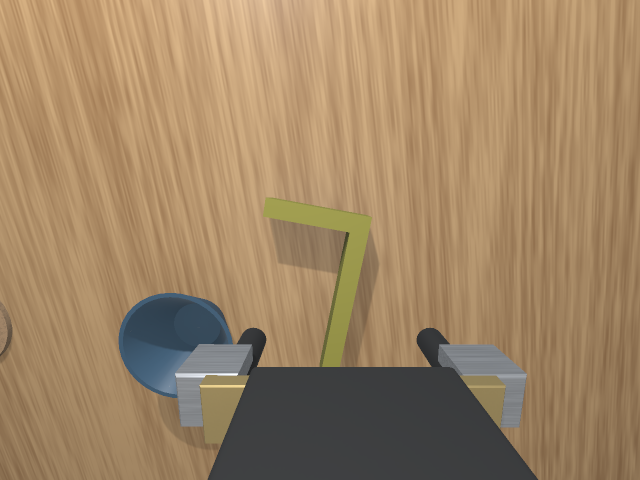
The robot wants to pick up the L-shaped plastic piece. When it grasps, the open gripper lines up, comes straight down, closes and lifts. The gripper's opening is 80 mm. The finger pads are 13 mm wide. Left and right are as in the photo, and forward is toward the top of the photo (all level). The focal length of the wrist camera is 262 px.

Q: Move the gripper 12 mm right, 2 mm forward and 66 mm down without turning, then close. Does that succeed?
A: No.

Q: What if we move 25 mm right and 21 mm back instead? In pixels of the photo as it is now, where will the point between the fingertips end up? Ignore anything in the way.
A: (386, 372)

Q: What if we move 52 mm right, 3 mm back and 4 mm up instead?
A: (440, 348)

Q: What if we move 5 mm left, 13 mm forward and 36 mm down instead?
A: (330, 290)

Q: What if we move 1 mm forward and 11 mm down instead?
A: (339, 326)

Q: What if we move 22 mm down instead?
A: (338, 318)

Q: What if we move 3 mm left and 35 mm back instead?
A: (334, 394)

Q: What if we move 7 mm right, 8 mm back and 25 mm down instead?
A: (348, 328)

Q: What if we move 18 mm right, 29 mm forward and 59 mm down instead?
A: (359, 259)
